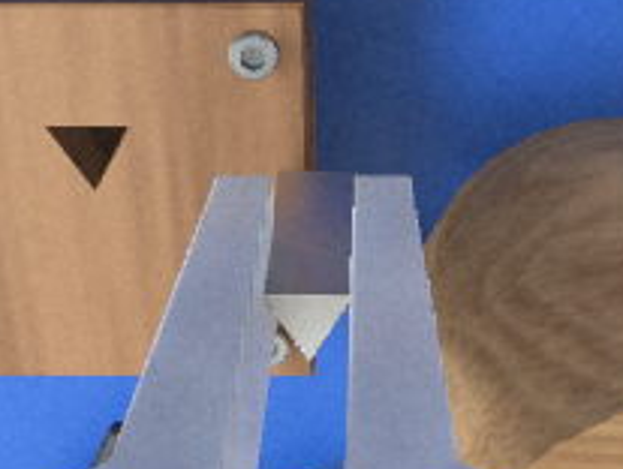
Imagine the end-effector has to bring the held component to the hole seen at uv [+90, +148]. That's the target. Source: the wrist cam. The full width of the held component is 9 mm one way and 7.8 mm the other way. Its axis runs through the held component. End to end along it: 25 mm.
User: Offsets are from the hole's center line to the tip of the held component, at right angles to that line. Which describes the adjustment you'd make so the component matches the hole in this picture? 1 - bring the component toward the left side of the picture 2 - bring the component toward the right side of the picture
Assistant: 1

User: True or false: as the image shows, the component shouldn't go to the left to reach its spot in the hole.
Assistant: False

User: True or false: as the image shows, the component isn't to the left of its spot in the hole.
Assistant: True
